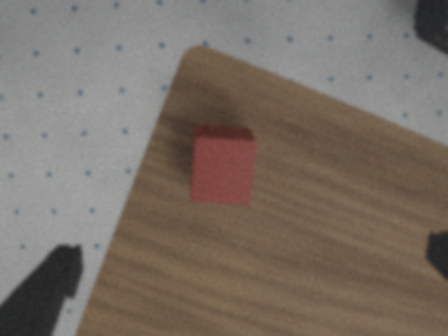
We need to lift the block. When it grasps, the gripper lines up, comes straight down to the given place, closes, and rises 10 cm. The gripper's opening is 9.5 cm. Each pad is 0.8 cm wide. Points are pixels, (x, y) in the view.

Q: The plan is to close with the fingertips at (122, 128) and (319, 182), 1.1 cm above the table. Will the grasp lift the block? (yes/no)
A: yes
